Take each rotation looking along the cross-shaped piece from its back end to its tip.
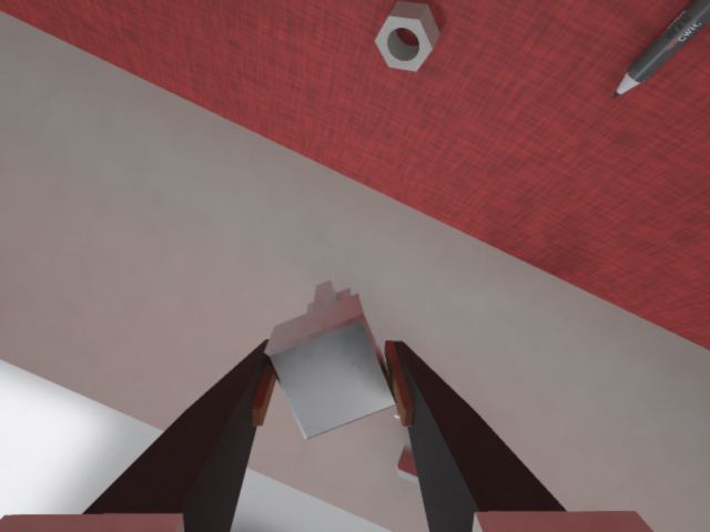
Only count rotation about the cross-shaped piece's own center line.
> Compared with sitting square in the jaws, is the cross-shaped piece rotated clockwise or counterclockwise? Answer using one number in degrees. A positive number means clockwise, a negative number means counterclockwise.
-23
